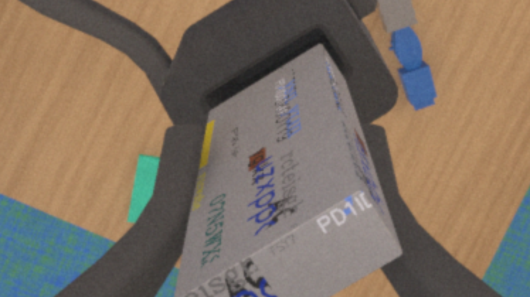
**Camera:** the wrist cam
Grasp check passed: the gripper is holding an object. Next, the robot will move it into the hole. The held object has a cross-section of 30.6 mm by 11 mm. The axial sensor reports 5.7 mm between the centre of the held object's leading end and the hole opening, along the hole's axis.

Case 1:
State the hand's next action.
It's lined up and straight, so slide it straight in.
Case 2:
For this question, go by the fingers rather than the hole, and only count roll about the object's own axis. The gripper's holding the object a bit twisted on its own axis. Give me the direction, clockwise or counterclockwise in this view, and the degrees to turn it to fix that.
Clockwise, 32°
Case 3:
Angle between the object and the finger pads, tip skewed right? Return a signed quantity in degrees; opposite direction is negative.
-1
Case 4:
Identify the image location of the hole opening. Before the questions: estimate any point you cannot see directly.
(275, 86)
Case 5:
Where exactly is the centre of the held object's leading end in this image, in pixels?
(277, 96)
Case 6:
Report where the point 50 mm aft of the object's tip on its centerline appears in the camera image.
(283, 219)
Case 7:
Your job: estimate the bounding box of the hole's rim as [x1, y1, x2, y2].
[202, 27, 349, 144]
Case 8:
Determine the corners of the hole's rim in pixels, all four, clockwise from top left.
(202, 99), (319, 27), (349, 73), (233, 144)
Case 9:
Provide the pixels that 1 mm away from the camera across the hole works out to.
4.0
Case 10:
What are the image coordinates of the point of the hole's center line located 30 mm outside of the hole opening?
(278, 143)
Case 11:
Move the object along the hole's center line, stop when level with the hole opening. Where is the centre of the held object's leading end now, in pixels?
(276, 87)
